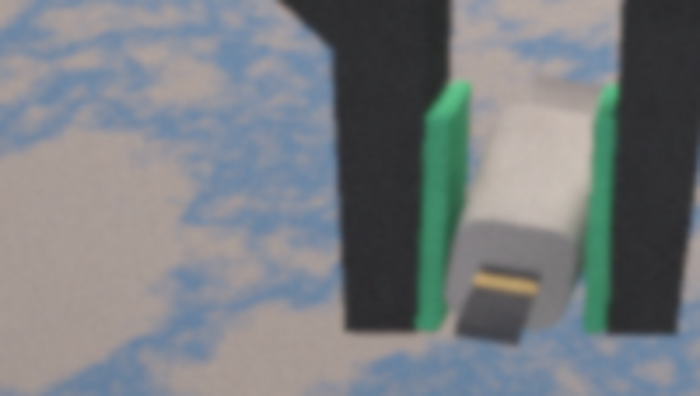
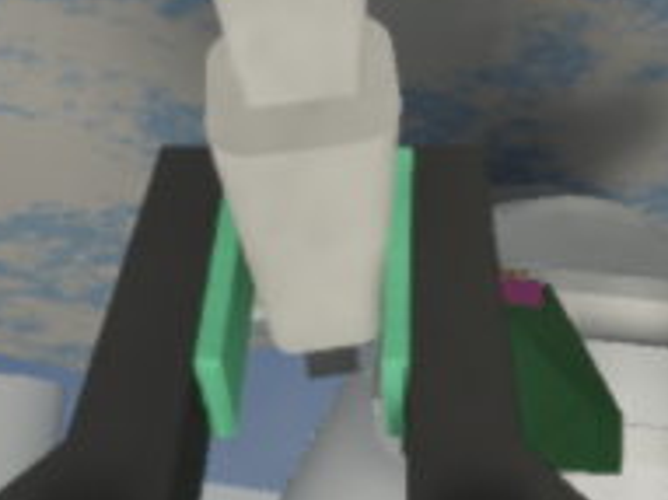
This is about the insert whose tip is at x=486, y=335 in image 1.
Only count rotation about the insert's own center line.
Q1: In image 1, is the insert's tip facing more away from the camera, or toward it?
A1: Toward
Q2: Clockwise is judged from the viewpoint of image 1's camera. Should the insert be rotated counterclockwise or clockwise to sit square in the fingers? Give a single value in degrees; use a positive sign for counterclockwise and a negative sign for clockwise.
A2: +8.7
